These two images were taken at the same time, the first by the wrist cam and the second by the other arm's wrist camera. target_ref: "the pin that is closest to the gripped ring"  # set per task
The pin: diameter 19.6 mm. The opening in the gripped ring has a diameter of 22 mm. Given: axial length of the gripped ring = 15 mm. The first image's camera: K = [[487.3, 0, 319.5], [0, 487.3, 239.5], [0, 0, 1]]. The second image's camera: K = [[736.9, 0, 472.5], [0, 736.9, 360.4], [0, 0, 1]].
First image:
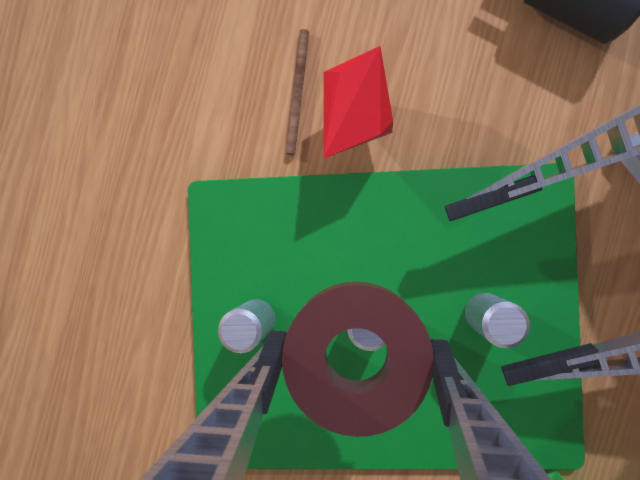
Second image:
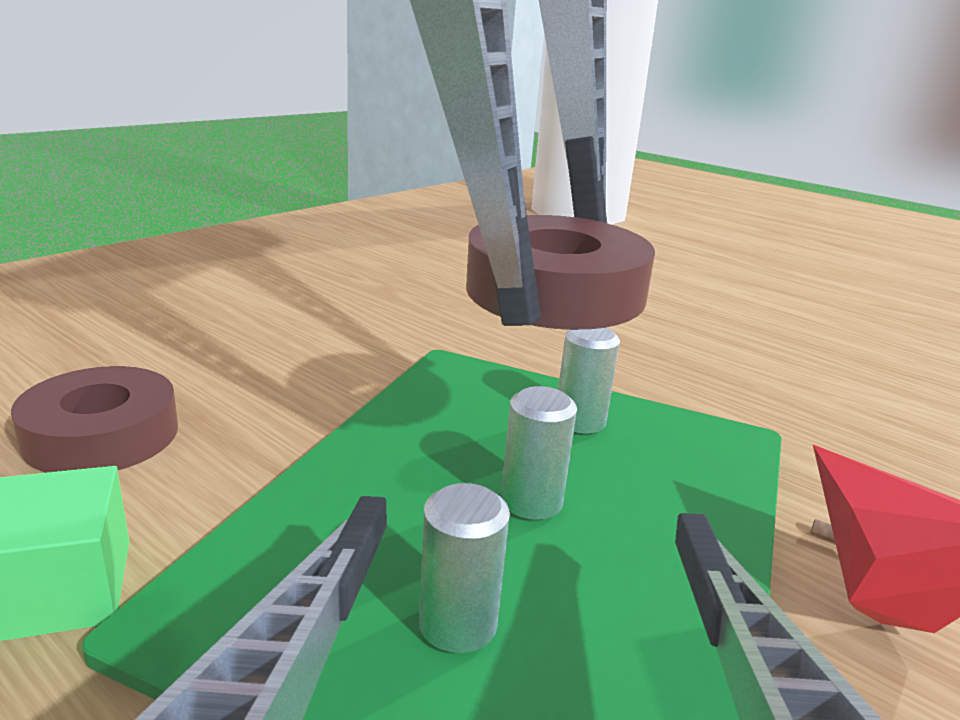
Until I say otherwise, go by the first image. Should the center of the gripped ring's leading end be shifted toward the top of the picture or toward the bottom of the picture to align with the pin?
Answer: up
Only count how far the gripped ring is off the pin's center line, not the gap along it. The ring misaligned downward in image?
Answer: Yes
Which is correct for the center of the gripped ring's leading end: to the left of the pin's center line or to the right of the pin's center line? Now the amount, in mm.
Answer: 5.5 mm left
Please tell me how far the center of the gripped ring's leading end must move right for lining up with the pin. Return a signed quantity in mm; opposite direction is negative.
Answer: 5.5
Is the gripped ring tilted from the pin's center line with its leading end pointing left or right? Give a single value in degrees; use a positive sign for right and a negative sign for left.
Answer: -2
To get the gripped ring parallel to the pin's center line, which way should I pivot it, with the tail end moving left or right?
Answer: left
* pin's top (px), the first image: (369,329)
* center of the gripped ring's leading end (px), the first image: (356,350)
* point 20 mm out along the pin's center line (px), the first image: (370,338)
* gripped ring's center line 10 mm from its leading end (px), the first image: (356,357)
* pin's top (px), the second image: (544,398)
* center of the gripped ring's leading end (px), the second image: (555,292)
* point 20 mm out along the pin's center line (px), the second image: (552,336)
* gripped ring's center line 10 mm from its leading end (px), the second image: (558,258)
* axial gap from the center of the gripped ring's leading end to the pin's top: 31.0 mm
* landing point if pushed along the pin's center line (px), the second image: (543,389)
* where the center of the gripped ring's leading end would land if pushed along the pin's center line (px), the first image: (357,334)
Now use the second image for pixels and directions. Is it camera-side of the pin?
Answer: No.
